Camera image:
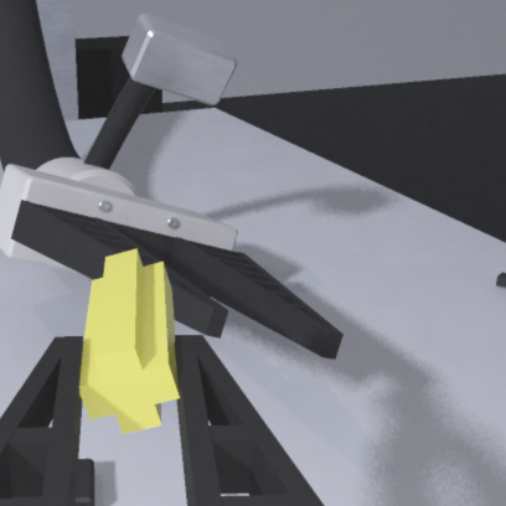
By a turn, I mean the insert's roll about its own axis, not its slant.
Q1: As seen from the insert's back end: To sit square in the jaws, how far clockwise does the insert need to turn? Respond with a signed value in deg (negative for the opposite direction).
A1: 16.7
